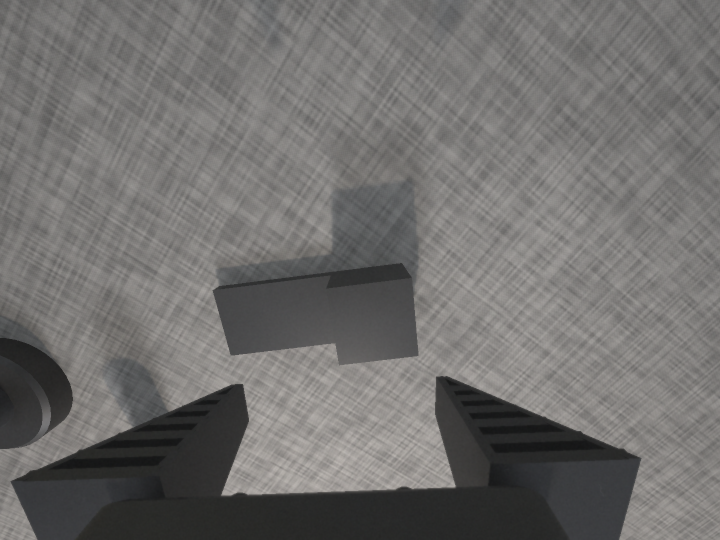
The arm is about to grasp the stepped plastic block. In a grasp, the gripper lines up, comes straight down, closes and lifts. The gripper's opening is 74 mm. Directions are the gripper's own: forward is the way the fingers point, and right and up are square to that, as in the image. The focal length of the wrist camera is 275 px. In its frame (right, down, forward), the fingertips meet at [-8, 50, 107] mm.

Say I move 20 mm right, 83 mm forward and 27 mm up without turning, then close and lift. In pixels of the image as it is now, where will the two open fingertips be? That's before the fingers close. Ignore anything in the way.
[319, 276] and [432, 271]

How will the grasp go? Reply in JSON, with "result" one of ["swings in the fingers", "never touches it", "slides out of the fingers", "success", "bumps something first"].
{"result": "success"}

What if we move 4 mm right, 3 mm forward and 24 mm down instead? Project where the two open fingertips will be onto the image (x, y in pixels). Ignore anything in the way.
[266, 444] and [441, 438]

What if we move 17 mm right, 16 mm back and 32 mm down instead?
[287, 508] and [491, 500]

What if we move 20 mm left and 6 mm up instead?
[193, 390] and [385, 383]

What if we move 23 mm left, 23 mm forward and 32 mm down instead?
[226, 426] and [374, 420]

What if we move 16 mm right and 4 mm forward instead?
[288, 393] and [471, 386]

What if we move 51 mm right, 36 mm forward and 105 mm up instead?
[365, 125] and [541, 118]

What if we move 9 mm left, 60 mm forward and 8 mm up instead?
[268, 320] and [392, 315]
